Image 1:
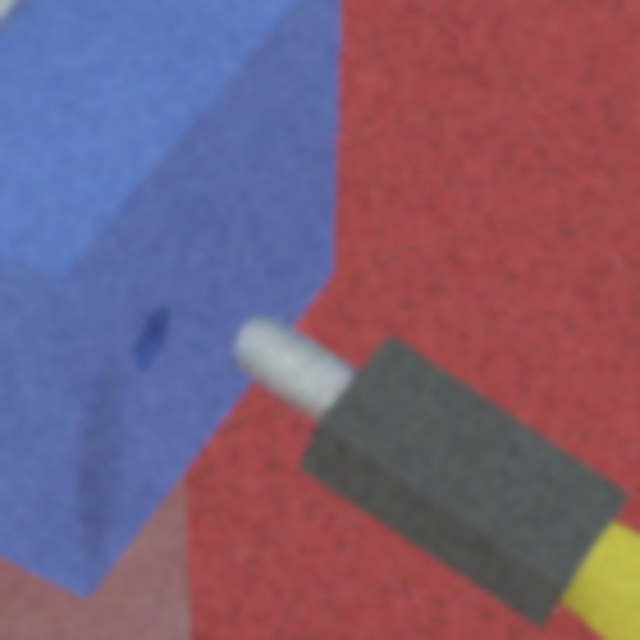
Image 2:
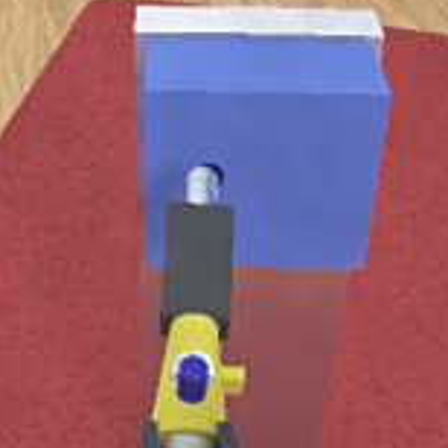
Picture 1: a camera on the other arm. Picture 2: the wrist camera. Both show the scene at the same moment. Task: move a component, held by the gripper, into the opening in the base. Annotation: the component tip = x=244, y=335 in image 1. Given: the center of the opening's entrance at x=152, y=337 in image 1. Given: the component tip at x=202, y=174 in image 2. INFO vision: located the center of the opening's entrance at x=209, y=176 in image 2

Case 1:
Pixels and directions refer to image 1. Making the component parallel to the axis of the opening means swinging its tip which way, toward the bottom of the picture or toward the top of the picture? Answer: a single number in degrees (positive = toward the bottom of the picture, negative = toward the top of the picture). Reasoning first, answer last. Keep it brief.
Tip at x=244, y=335
30 mm back along its center line: x=536, y=528
If it were straight, that would be at x=560, y=469
The difference has a component of 63.2 px toward the bottom of the picture
At about 12.06 px/mm, that's 63.2 / 12.06 = 5.2 mm
Its rear end leans asin(5.2 / 30) = 10° that way, so its tip points toward the top of the picture
Answer: +10
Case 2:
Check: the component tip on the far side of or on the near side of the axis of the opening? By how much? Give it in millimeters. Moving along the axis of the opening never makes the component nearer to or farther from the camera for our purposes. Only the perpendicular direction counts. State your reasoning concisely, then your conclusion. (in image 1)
Image 1: tip at x=244, y=335, opening at x=152, y=337
Image 2: tip at x=202, y=174, opening at x=209, y=176
Let g be the gap along the axis, d the offset away from image 1's camera, and s the offset downward in image 1
s ≈ -3.4 mm
In image 1 it looks 7.2 mm out along the axis: 0.93 g + 0.36 d = 7.2
In image 2 it looks -1.3 mm across the axis (right is positive): 0.54 d - 0.84 s = -1.3
Solving: g = 10.7 mm, d = -7.7 mm
Answer: near side, 7.7 mm
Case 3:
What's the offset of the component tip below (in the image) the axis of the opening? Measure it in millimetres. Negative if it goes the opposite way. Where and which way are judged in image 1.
-3.4
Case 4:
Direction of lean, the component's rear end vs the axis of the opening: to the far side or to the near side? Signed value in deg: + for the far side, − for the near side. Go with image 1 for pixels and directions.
+8
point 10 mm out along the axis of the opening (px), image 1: x=248, y=379
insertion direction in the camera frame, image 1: [-0.84, -0.36, 0.41]
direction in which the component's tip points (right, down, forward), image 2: [0.08, -0.79, 0.61]
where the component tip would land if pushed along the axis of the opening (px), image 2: x=201, y=143
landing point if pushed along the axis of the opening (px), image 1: x=138, y=290
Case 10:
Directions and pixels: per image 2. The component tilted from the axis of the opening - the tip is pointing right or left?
right
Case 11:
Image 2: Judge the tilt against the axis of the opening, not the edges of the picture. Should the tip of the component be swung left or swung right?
It should be swung left.
